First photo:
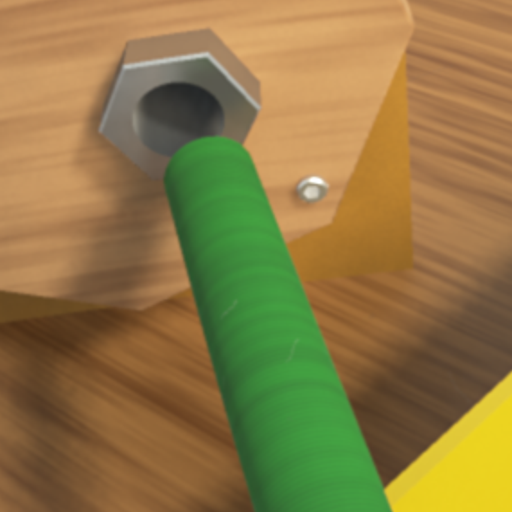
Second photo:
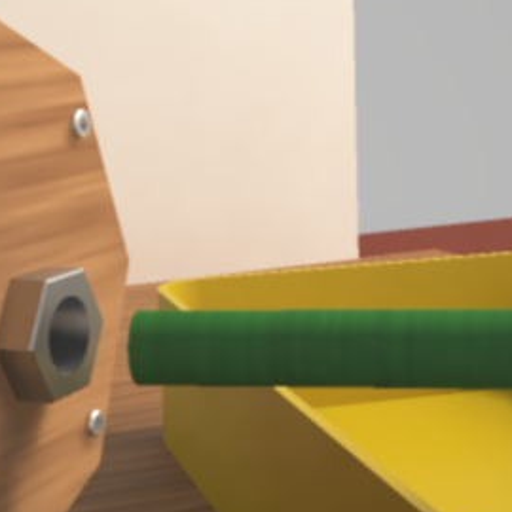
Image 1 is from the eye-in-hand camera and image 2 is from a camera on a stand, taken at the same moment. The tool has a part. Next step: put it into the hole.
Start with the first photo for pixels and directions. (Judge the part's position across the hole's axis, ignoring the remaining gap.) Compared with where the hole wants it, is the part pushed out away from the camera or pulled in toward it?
Pushed out
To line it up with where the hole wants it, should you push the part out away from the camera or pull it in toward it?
Pull in
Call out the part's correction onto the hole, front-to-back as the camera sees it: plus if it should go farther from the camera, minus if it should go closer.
-1.4 mm
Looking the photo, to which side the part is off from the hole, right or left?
Right
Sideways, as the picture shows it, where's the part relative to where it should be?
Too far right
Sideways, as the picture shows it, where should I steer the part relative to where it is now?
Further left
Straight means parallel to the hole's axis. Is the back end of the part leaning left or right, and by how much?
Right, 11°
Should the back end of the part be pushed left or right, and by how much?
Left, 11°
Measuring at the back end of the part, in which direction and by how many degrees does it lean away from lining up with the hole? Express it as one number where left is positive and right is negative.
-11°
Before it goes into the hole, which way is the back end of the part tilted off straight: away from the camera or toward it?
The back end is tilted 4° toward the camera.
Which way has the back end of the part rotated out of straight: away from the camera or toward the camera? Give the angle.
Toward the camera, 4°
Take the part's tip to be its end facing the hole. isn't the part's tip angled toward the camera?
no
